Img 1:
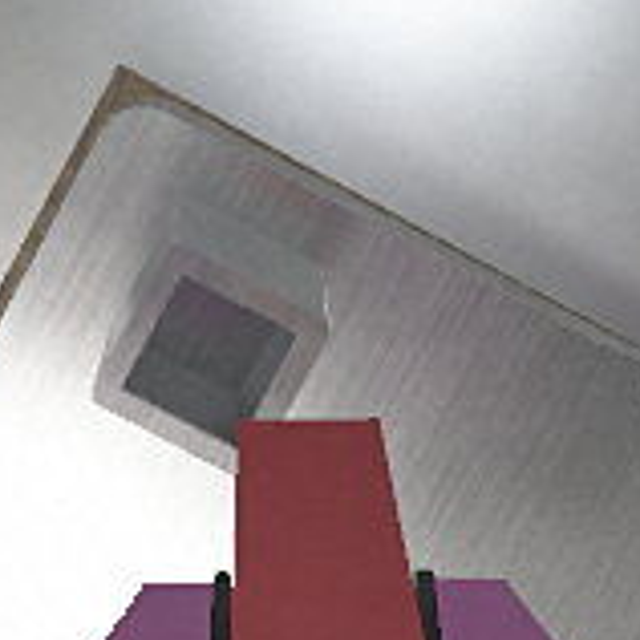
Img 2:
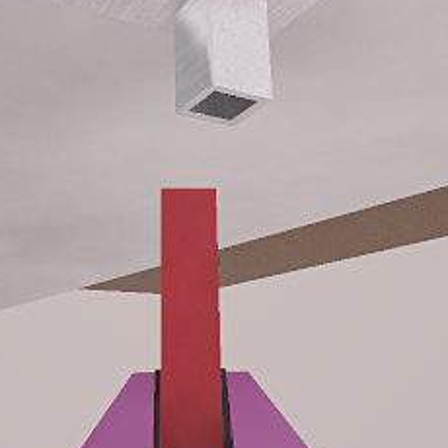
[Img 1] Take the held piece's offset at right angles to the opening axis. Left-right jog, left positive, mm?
7.7 mm
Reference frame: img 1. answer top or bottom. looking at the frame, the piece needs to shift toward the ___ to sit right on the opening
top
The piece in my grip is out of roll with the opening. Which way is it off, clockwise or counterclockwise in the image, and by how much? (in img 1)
Counterclockwise, by 29.0°.
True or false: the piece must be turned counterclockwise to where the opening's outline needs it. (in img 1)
False
